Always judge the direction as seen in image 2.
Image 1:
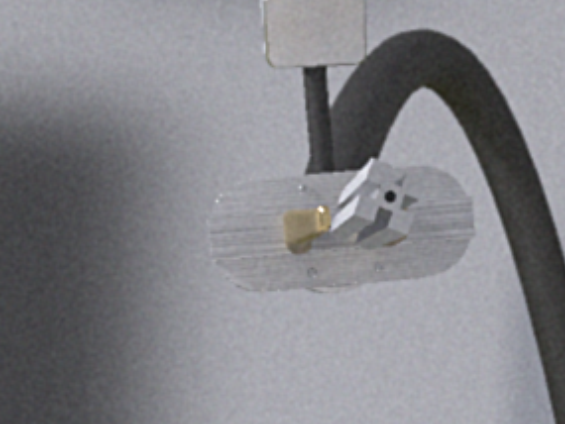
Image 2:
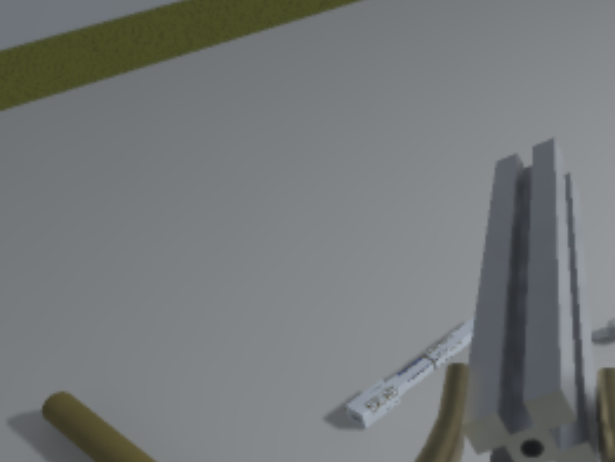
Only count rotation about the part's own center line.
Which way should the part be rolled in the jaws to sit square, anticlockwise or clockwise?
Clockwise
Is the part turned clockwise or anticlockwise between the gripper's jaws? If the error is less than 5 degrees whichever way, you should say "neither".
Anticlockwise
